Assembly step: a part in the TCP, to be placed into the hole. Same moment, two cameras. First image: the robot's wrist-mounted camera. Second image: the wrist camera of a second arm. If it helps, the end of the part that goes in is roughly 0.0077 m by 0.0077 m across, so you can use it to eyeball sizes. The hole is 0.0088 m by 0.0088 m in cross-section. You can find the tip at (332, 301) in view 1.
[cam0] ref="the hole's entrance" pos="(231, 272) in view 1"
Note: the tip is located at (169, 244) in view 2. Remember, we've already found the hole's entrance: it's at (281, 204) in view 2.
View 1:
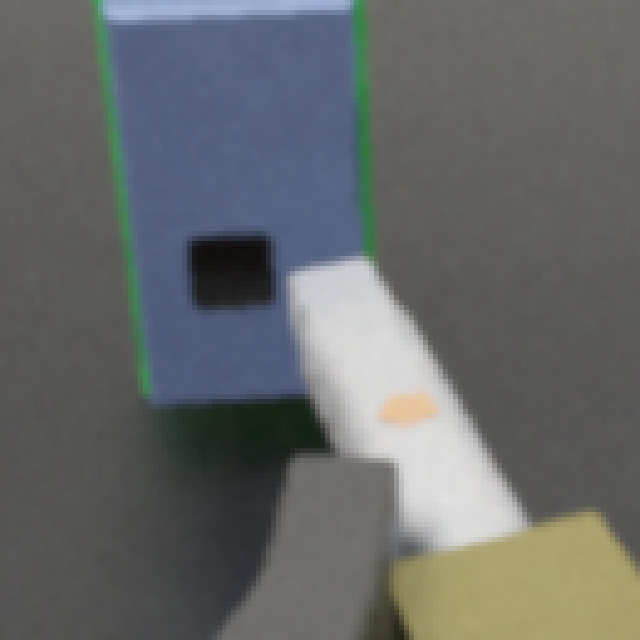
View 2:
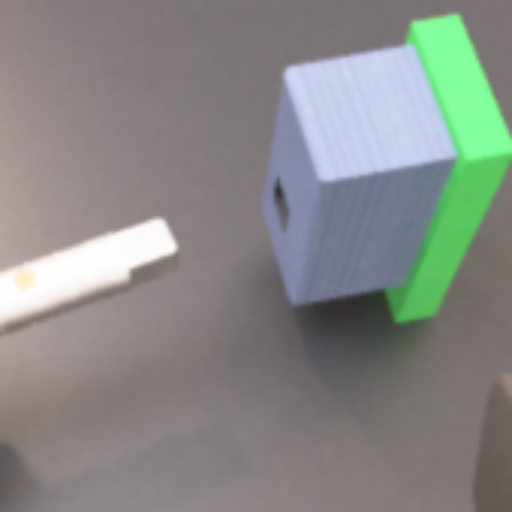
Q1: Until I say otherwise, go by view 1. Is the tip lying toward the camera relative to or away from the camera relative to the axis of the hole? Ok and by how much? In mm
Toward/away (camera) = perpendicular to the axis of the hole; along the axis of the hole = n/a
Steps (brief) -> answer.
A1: View 1: tip at (332, 301), hole at (231, 272)
View 2: tip at (169, 244), hole at (281, 204)
Let g be the gap along the axis, d the offset away from view 1's camera, and s the offset to the right in view 1
s ≈ 9.3 mm
In view 1 it looks 2.8 mm out along the axis: 0.47 g + 0.88 d - 0.05 s = 2.8
In view 2 it looks 20.6 mm out along the axis: 0.97 g + 0.19 d - 0.12 s = 20.6
Solving: g = 24.2 mm, d = -9.2 mm
Answer: Toward, 9.2 mm
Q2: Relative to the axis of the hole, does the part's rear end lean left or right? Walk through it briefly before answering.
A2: Tip at (332, 301)
30 mm back along its center line: (426, 484)
If it were straight, that would be at (358, 495)
The difference has a component of 69.0 px right
At about 13.19 px/mm, that's 69.0 / 13.19 = 5.2 mm
Its rear end leans asin(5.2 / 30) = 10° that way, so its tip points left
Answer: Right
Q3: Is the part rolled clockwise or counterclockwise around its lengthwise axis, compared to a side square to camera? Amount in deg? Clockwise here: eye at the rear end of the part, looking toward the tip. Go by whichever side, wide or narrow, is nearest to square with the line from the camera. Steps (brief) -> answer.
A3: Across its tip, its midline runs from (290, 311) to (374, 292)
Square to the camera, that would run from (294, 321) to (371, 282)
So it's rolled about 17° clockwise
Answer: Clockwise, 17°
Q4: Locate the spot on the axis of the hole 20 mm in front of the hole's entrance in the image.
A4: (235, 374)
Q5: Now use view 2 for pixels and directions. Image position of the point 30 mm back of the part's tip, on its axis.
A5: (9, 301)
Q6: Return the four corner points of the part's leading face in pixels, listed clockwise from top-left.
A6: (160, 215), (177, 249), (177, 273), (160, 240)
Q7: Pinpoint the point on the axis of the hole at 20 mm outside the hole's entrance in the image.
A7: (178, 224)
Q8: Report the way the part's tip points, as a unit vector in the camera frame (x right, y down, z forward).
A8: [0.93, -0.34, 0.15]
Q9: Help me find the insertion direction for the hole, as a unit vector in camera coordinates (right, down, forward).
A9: [0.98, -0.19, 0.08]
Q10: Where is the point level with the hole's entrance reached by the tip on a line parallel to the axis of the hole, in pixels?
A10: (300, 219)
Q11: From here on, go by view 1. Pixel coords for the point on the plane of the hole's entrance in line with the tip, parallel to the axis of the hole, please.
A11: (316, 184)
